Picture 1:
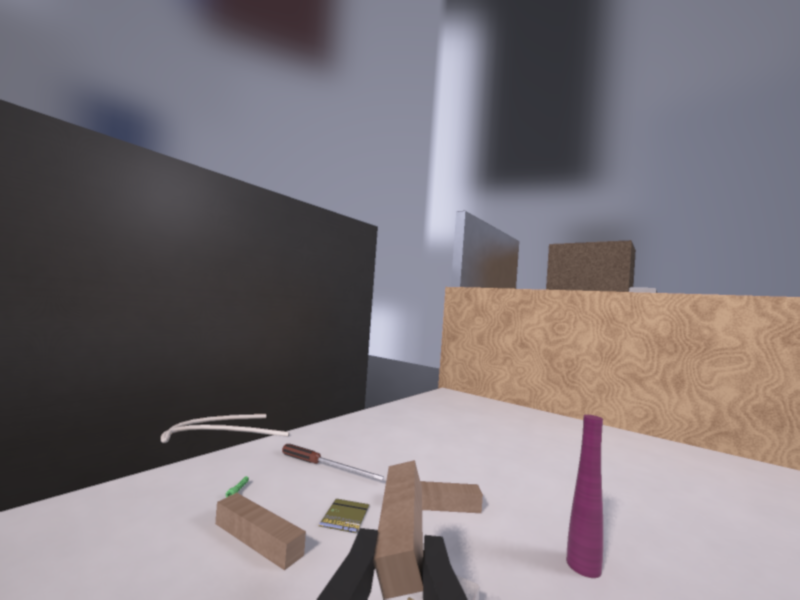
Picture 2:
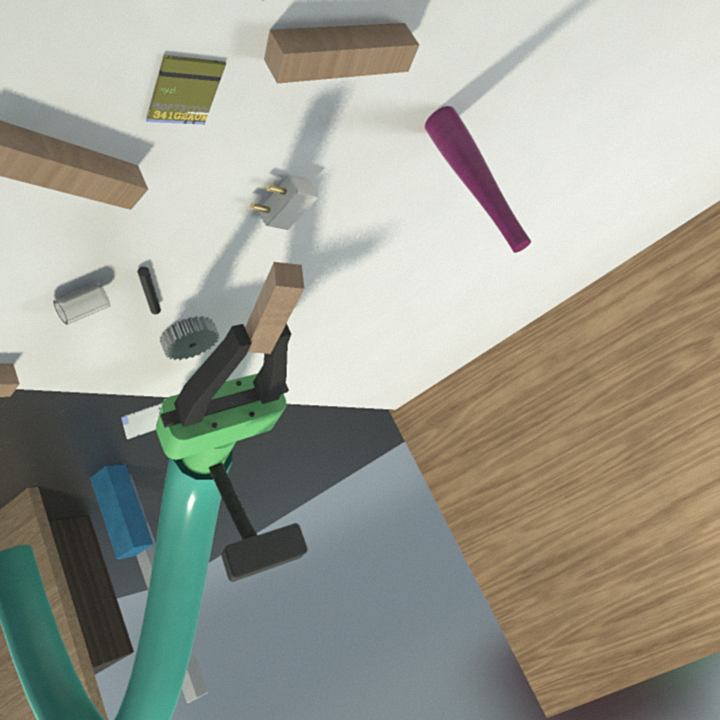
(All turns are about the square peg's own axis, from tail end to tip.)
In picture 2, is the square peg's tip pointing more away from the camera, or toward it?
toward
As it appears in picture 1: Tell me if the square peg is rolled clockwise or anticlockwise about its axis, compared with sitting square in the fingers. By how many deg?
18.6 deg anticlockwise
